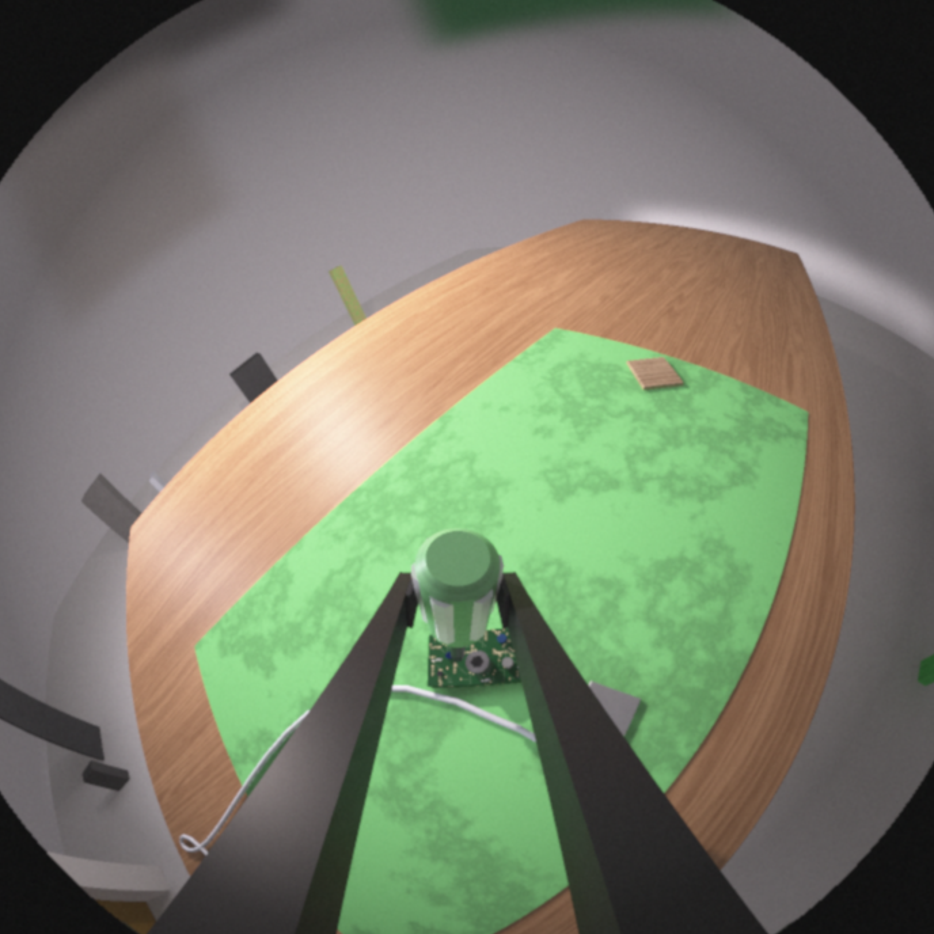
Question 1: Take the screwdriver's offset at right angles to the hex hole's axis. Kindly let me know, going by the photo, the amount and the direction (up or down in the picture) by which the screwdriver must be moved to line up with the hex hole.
Down, 1.6 mm

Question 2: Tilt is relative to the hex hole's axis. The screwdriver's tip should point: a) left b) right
b

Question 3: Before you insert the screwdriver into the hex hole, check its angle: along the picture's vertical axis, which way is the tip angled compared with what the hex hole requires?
Down

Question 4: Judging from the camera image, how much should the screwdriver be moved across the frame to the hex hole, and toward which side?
7.8 mm toward the right

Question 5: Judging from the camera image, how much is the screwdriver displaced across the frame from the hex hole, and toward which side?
7.8 mm toward the left

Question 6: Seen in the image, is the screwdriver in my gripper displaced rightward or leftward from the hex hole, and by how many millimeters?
Leftward, 7.8 mm
